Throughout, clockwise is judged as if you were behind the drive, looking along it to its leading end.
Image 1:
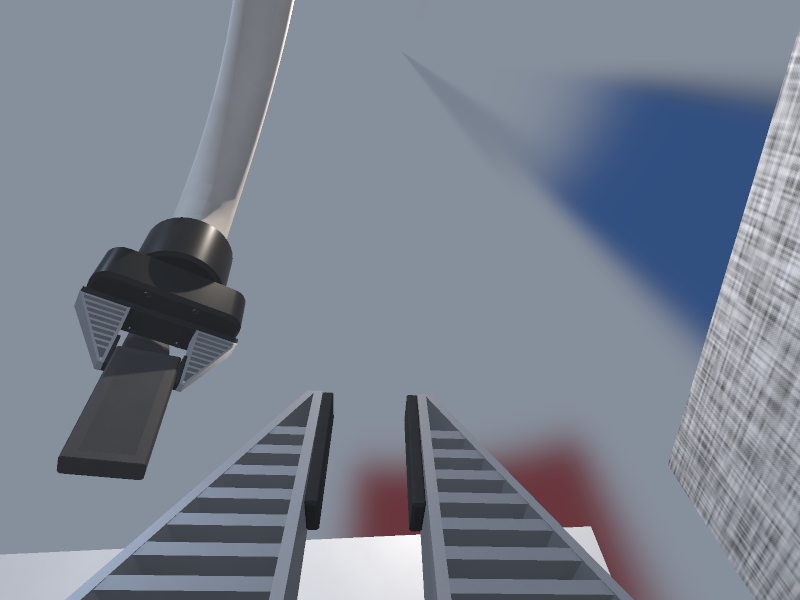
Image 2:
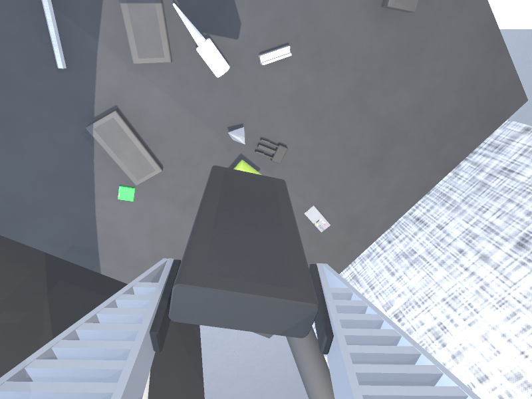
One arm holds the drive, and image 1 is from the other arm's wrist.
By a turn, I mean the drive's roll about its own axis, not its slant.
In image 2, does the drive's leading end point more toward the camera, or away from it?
away
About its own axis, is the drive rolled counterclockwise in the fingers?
no
